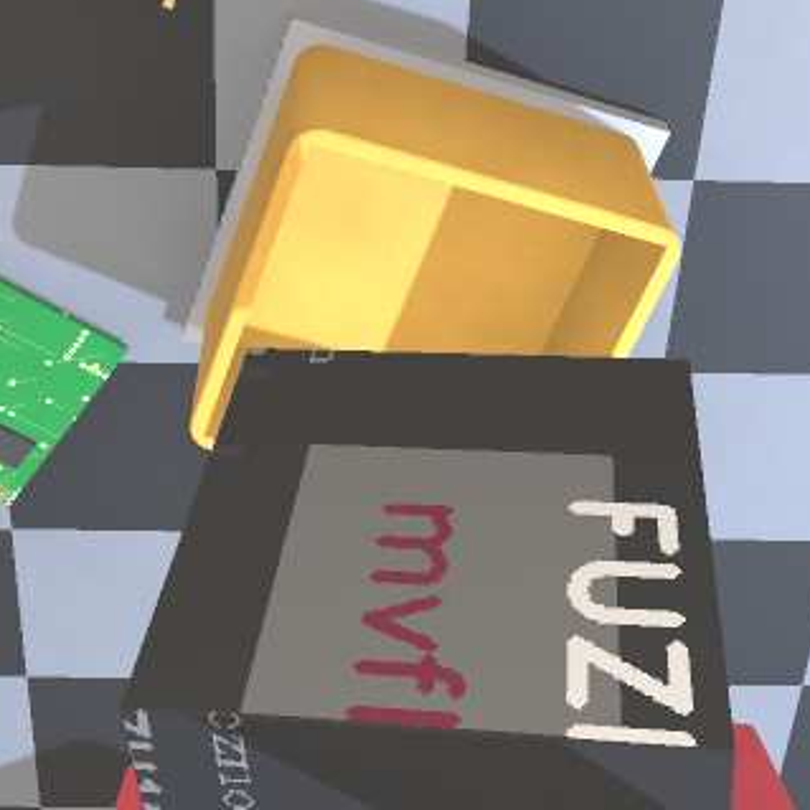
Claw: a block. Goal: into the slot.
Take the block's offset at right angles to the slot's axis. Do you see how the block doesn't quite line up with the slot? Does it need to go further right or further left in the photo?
It needs to go further left.
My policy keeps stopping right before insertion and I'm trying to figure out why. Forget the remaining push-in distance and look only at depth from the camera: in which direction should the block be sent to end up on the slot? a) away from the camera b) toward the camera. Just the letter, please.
a
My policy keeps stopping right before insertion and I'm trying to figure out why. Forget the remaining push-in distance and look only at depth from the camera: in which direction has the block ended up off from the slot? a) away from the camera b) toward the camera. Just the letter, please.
b
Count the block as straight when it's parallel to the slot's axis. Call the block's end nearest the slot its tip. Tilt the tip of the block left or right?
Left
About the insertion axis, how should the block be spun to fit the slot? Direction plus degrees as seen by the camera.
CW 23.2°
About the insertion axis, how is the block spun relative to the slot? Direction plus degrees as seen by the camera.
CCW 23.2°
